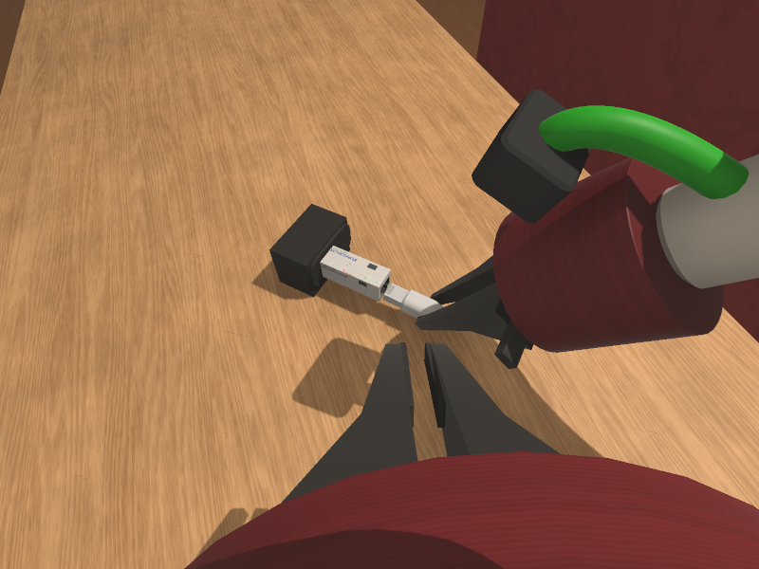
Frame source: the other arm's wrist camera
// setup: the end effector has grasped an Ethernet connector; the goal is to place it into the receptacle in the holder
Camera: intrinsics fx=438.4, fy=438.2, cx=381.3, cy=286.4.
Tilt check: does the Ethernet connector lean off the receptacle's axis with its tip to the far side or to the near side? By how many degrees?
Near side, 3 degrees

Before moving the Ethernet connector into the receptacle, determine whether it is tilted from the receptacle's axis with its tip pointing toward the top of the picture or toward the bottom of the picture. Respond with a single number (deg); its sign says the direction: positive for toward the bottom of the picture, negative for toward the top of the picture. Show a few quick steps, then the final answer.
Tip at (387, 291)
30 mm back along its center line: (425, 309)
If it were straight, that would be at (425, 307)
The difference has a component of 1.6 px toward the bottom of the picture
At about 1.46 px/mm, that's 1.6 / 1.46 = 1.1 mm
Its tail end leans asin(1.1 / 30) = 2° that way, so its tip points toward the top of the picture
Final answer: -2
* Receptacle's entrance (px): (385, 285)
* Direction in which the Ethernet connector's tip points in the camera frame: [-0.88, -0.42, 0.24]
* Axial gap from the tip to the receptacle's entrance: 2.7 mm
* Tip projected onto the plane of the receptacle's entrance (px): (383, 289)
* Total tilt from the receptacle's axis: 4 degrees
